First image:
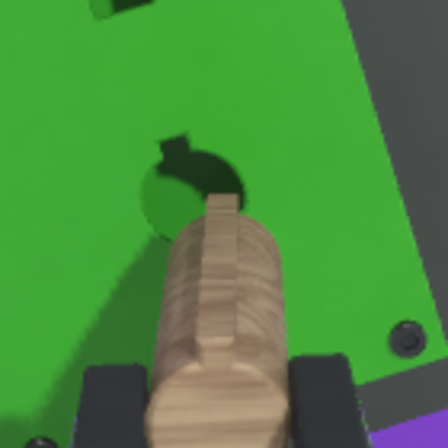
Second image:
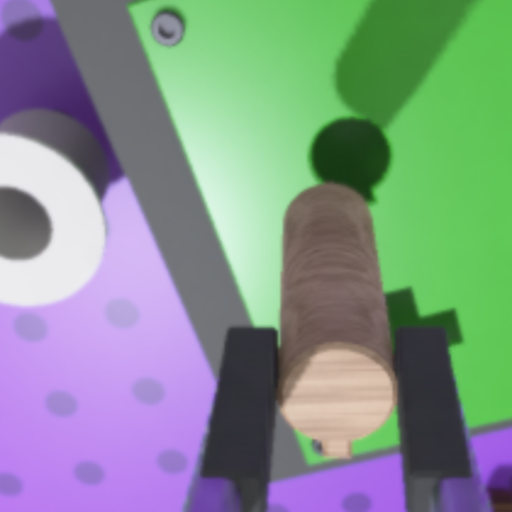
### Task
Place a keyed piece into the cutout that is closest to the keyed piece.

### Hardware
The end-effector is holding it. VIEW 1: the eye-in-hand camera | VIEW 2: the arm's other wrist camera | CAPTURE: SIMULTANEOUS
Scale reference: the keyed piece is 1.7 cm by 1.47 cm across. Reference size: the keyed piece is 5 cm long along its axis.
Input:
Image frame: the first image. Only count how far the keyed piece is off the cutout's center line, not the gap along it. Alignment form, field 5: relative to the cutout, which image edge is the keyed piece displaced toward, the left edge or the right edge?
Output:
Right edge

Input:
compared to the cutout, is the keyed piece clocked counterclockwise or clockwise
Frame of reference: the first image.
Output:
clockwise

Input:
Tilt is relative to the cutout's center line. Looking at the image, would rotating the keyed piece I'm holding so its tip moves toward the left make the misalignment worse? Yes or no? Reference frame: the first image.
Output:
No

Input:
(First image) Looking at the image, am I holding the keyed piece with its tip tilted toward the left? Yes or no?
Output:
No
